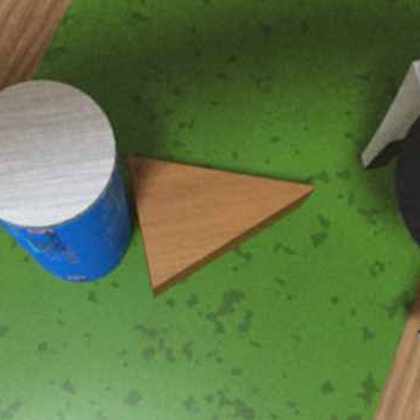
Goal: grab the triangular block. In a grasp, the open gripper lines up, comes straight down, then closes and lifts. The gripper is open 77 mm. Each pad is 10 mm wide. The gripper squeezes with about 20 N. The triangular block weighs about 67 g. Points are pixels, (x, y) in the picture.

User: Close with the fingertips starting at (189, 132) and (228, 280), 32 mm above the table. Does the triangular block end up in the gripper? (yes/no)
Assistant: yes
